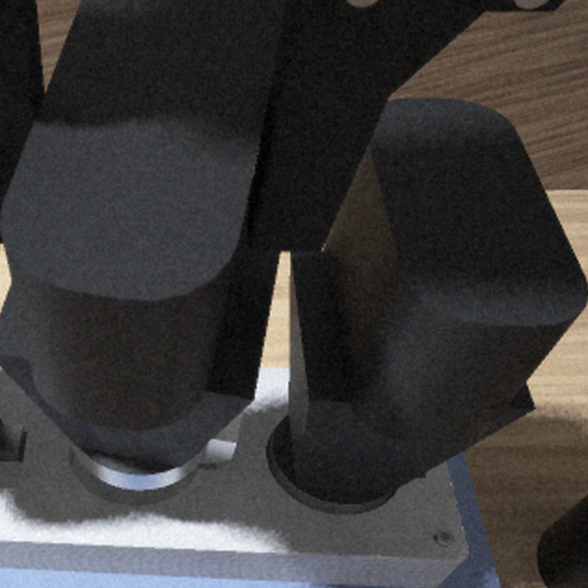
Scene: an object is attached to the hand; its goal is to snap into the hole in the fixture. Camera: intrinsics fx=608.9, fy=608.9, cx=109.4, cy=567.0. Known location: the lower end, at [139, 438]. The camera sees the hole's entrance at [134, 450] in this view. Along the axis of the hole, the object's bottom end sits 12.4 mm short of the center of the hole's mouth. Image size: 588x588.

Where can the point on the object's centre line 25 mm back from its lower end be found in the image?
[142, 367]
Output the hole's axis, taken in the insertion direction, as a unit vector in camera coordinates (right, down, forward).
[0.01, 0.47, 0.88]
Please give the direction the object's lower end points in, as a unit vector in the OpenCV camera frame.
[0.02, 0.33, 0.94]
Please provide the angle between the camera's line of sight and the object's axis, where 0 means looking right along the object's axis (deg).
31
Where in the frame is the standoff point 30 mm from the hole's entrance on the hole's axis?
[138, 357]
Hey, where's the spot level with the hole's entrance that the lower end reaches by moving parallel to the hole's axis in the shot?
[137, 471]
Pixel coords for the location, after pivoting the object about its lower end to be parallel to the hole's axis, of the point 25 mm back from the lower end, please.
[143, 351]
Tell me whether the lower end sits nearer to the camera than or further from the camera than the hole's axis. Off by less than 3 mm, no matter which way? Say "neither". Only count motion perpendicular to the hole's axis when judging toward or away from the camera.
Nearer
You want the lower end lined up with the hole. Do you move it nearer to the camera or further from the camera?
Further
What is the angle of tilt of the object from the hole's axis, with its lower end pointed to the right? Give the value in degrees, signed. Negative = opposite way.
0
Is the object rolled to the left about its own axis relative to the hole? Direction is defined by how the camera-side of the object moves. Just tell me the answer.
Yes
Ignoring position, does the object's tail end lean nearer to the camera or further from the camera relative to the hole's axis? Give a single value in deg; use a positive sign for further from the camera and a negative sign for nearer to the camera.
-9
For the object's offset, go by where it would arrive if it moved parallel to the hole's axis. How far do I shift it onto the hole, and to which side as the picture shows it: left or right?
1.0 mm to the left
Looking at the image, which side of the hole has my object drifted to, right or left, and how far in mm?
Right, 1.0 mm
